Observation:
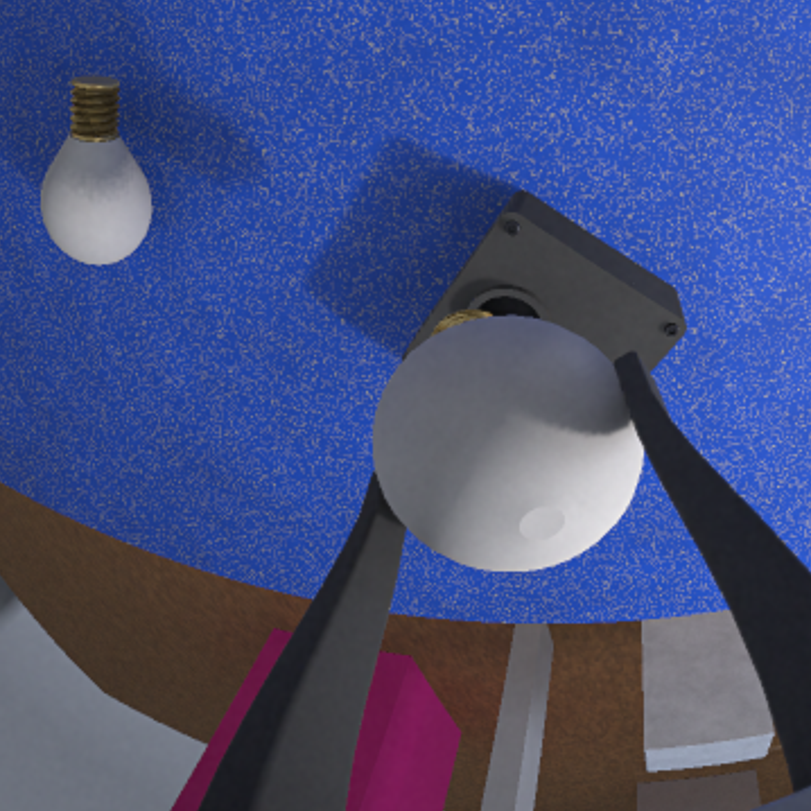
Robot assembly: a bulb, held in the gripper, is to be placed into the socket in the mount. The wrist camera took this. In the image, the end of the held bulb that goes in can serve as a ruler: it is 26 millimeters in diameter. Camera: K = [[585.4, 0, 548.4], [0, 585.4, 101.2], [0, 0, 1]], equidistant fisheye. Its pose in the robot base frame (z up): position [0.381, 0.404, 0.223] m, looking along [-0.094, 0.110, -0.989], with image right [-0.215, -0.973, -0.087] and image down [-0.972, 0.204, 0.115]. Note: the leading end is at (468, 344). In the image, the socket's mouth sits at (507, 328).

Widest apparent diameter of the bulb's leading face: 74 px
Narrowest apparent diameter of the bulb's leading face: 66 px
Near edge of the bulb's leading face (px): (478, 311)
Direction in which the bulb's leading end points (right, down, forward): [-0.27, 0.01, 0.96]
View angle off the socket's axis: 30 degrees
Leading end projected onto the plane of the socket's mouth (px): (486, 302)
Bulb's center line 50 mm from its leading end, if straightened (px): (426, 442)

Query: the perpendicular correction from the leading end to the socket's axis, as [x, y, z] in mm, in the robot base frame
[-11.5, -4.9, 0.0]

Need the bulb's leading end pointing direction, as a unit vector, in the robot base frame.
[-0.05, 0.37, -0.93]

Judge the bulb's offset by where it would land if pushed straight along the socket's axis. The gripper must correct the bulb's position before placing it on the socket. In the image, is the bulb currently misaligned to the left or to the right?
To the left

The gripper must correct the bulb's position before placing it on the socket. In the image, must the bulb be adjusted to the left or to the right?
To the right

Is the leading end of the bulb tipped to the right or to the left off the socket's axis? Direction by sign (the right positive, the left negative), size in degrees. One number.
-17

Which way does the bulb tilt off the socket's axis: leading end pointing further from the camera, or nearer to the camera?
Further

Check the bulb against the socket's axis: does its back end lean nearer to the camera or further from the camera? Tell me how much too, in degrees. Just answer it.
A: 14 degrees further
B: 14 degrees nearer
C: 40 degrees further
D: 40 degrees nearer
B

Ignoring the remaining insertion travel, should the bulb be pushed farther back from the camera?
Yes.

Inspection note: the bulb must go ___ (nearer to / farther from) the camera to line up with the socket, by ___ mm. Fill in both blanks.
Farther from, 7.1 mm

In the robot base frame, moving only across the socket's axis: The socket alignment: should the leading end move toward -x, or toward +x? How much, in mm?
-x, 11.5 mm
